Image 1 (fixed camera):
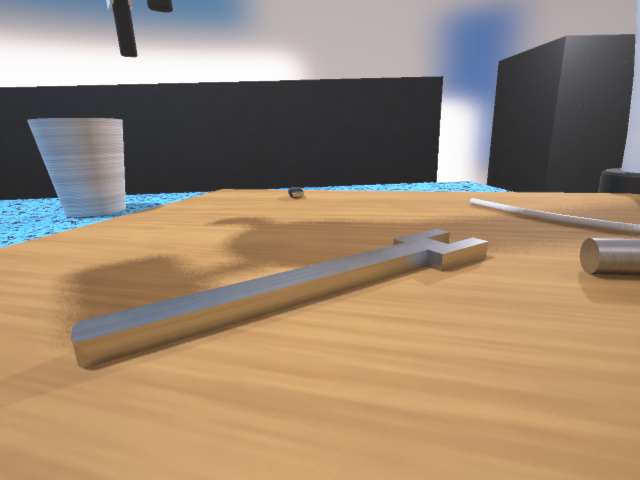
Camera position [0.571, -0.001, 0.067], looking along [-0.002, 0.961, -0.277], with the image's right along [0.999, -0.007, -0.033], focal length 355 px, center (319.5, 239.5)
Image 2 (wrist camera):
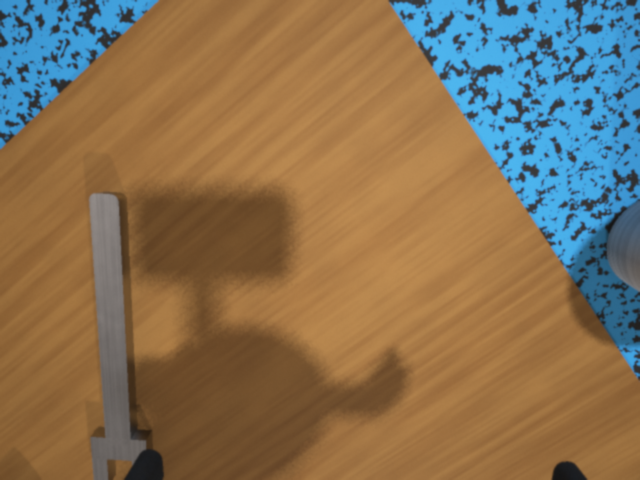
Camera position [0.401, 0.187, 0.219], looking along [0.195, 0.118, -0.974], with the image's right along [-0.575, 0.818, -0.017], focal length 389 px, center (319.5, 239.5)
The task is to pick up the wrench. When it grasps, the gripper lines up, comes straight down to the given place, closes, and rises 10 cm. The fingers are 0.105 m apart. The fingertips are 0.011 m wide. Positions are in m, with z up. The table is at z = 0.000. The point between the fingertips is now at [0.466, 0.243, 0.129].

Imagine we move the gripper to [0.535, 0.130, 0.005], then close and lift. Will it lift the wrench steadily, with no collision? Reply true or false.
true

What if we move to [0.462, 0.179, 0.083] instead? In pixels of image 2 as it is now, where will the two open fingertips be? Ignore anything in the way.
[71, 272] and [355, 278]

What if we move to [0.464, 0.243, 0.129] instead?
[168, 459] and [554, 470]

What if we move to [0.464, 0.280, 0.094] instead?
[290, 435] and [572, 443]

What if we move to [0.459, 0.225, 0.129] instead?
[117, 413] and [515, 424]
